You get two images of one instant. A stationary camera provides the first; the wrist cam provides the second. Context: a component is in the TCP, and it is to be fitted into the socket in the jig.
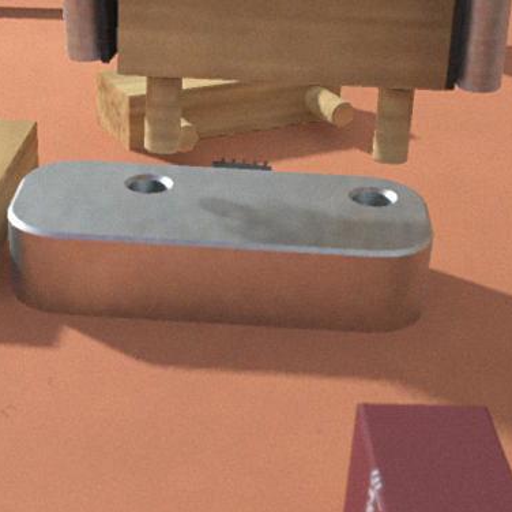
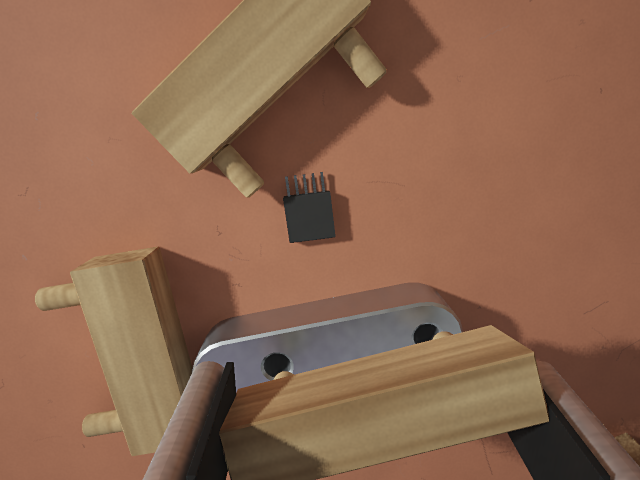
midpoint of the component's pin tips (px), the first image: (276, 156)
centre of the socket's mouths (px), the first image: (260, 190)
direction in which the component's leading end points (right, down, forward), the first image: [-0.05, 0.94, 0.34]
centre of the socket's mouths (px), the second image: (352, 352)
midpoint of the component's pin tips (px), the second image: (364, 363)
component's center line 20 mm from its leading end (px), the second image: (373, 394)
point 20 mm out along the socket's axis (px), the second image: (361, 395)
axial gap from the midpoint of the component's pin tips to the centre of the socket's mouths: 7.0 mm
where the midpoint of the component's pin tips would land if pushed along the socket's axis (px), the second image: (361, 349)
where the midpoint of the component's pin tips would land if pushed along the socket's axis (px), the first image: (273, 190)
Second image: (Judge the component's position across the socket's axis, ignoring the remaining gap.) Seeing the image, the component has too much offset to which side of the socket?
The right
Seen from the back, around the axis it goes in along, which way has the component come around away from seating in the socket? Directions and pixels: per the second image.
Counterclockwise
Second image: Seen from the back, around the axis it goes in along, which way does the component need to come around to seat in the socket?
Clockwise
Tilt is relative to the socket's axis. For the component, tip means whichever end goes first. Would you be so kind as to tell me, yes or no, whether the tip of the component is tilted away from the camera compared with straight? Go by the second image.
Yes
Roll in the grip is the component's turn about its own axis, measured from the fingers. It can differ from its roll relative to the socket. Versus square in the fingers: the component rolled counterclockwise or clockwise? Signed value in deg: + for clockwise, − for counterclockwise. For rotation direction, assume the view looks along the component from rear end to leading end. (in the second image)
-14
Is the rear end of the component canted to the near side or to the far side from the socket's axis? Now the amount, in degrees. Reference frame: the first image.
12 degrees to the far side
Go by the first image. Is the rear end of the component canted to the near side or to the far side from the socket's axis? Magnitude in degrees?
12 degrees to the far side
